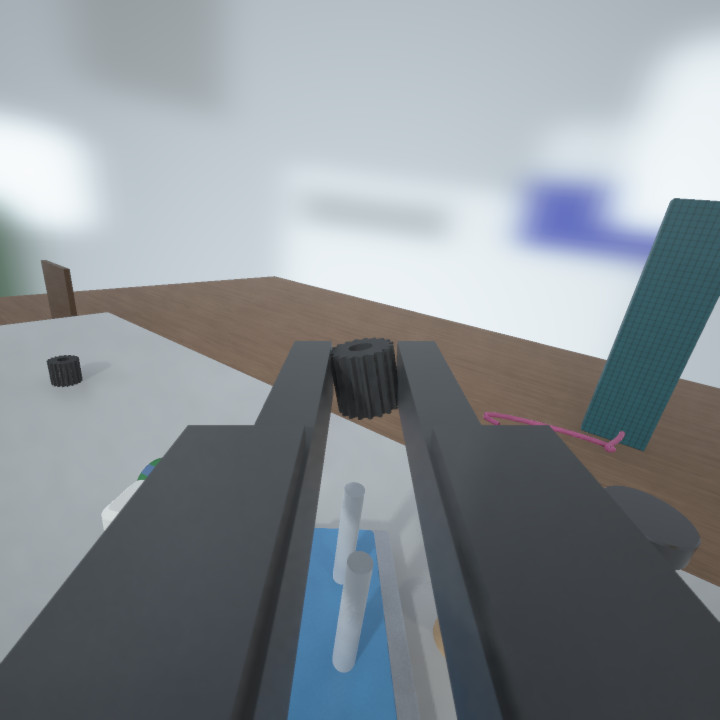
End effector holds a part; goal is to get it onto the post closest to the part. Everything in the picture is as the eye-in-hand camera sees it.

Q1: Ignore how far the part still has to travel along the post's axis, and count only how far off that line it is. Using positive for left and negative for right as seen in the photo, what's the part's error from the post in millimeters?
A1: -1 mm
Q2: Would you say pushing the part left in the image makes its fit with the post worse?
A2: No
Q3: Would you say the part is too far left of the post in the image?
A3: No
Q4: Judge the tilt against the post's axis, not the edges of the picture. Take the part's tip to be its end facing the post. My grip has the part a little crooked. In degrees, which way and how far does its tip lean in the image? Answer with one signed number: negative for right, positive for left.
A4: -15.8°
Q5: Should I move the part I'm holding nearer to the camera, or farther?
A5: I should move it nearer.
